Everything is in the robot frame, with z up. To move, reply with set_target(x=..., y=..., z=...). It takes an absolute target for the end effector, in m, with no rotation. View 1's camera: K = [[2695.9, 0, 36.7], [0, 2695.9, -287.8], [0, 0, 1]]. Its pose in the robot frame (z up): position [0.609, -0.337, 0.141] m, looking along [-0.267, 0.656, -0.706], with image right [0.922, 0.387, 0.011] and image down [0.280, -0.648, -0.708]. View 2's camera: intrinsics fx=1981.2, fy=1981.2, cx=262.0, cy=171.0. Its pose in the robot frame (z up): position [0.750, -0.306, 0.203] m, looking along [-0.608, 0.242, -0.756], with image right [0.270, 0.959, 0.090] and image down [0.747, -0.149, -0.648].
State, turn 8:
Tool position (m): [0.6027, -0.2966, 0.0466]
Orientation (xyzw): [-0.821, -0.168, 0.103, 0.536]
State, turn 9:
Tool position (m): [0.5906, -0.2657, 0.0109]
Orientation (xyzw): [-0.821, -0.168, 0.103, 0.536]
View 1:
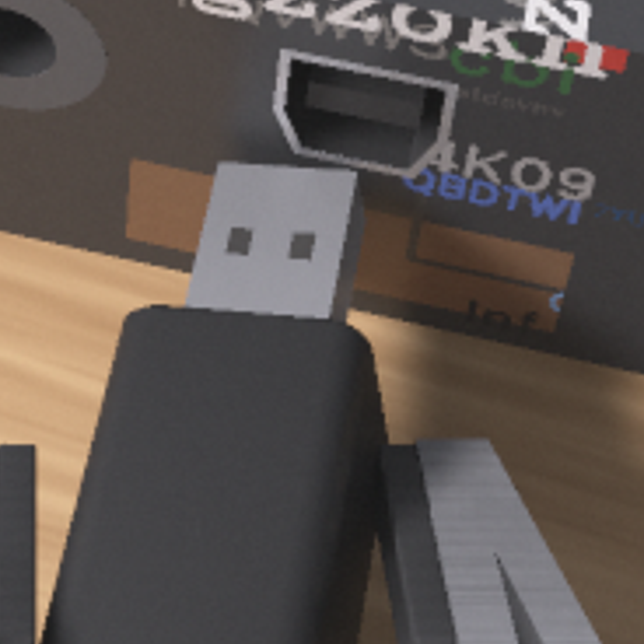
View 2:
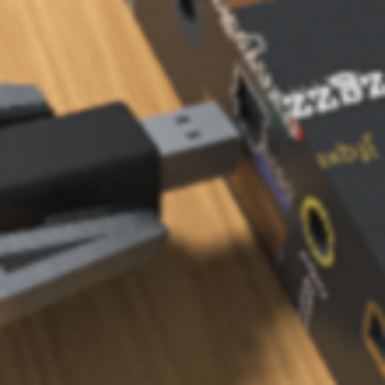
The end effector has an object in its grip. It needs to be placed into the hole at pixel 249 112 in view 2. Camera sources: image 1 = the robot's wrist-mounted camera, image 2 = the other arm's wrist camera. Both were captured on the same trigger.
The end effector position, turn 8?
[0.6027, -0.2966, 0.0466]
